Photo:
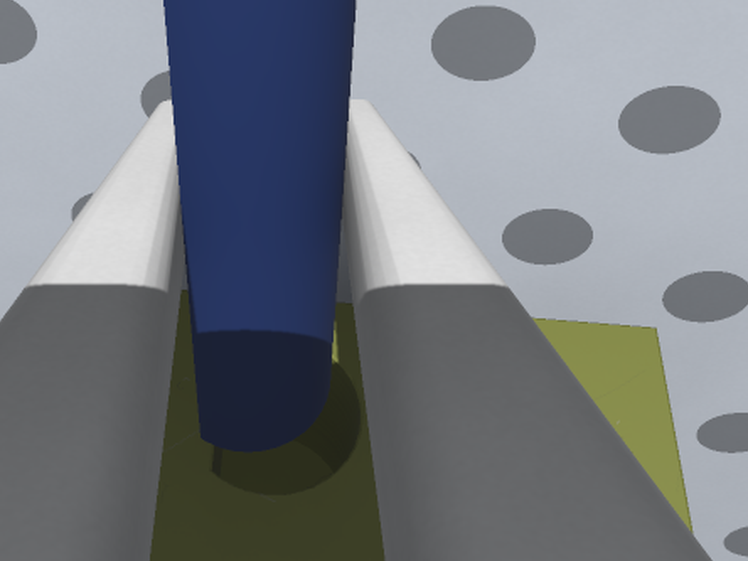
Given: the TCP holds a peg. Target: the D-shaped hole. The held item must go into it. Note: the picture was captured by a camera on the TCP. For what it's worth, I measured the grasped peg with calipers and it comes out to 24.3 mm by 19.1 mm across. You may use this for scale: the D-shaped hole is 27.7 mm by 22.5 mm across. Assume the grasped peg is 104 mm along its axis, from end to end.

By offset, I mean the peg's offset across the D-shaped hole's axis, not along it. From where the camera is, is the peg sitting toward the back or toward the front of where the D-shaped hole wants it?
front
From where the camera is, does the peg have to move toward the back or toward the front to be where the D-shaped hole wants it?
back
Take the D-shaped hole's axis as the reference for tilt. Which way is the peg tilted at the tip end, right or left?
Right
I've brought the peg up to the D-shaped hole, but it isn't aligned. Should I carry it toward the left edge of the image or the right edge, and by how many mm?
The right edge, 4.0 mm
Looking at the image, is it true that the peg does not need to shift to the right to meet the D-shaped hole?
No
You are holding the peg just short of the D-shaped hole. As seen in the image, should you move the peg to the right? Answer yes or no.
Yes
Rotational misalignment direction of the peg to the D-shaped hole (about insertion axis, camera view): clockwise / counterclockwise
counterclockwise
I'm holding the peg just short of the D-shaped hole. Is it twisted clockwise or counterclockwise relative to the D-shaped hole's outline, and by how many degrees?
Counterclockwise, 4 degrees.
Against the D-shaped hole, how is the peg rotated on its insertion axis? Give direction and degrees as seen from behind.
Anticlockwise 4°
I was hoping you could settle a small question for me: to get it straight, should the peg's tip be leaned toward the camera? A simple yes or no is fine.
Yes
